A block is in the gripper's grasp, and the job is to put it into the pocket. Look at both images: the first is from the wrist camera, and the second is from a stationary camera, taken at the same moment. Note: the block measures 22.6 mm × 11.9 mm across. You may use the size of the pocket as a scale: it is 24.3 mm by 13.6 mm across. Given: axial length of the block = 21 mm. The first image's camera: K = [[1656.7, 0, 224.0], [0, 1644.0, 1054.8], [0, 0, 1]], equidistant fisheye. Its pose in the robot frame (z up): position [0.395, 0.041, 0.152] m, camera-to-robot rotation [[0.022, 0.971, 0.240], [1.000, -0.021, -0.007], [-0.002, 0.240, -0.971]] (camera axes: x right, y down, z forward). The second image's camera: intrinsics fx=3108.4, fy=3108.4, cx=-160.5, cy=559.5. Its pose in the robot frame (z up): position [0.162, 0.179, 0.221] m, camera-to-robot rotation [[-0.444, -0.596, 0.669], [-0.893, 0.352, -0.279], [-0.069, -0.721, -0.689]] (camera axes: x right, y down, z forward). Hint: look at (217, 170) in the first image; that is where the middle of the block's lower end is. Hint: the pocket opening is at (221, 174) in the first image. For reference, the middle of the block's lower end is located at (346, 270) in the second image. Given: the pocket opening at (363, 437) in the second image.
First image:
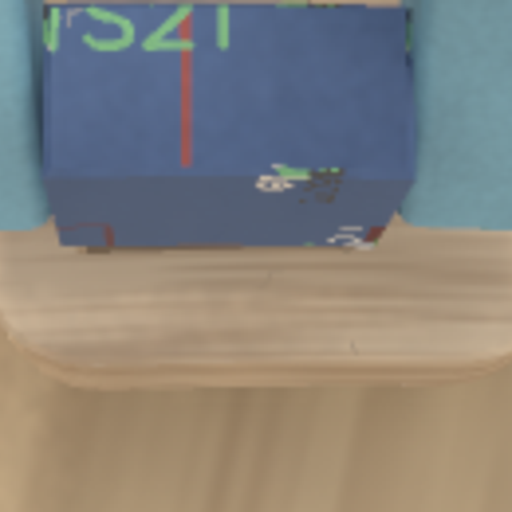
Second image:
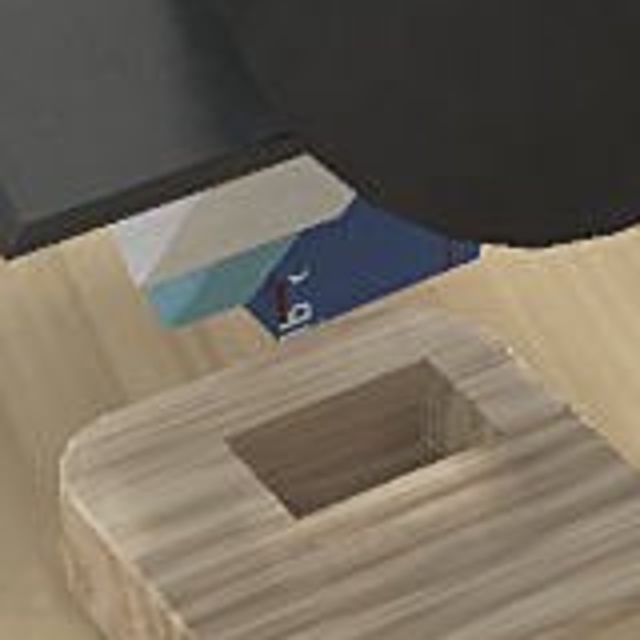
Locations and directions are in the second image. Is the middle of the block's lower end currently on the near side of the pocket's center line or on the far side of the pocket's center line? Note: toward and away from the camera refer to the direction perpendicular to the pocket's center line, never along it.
Far side
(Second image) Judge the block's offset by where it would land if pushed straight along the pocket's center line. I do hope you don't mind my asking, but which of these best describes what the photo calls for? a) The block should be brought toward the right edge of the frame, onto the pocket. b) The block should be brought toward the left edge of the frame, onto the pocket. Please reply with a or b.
a
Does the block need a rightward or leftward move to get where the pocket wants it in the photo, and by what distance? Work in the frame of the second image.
Rightward, 2.6 mm
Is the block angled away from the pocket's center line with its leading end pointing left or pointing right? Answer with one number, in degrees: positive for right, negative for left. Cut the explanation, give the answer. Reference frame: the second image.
3
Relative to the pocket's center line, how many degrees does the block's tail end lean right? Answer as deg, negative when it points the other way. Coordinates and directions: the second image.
-3
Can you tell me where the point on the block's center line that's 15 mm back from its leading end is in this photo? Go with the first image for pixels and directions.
(225, 113)
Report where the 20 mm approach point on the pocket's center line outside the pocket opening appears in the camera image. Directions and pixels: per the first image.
(220, 98)
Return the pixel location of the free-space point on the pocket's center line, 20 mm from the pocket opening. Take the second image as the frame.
(373, 279)
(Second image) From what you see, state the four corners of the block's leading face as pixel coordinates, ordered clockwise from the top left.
(220, 281), (410, 204), (473, 260), (279, 340)
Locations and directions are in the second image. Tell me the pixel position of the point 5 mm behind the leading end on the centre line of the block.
(345, 229)
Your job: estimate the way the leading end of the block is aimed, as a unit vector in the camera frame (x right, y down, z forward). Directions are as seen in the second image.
[0.12, 0.72, 0.68]
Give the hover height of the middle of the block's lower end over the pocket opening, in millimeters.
17.5 mm
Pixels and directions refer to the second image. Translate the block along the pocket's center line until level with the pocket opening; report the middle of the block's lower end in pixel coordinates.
(338, 407)
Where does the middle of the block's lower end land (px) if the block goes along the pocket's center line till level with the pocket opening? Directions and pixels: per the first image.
(218, 229)
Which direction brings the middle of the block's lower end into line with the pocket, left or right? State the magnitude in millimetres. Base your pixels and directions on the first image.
Right, 0.3 mm
